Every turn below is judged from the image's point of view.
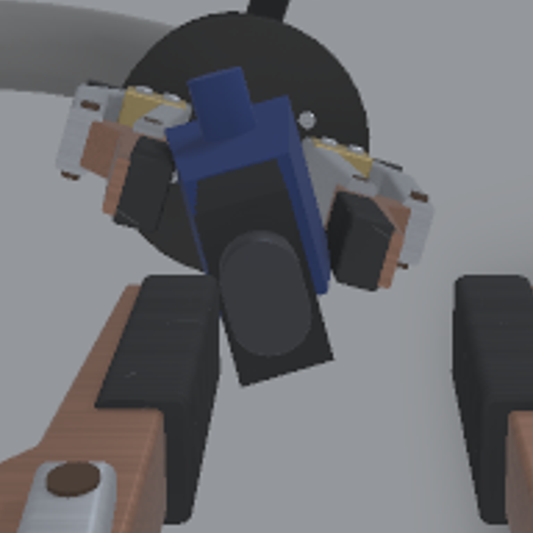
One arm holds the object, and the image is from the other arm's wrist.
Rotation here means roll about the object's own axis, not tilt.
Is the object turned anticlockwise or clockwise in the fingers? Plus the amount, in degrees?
31° anticlockwise
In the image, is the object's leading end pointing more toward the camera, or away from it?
Toward
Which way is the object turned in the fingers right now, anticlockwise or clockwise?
Anticlockwise
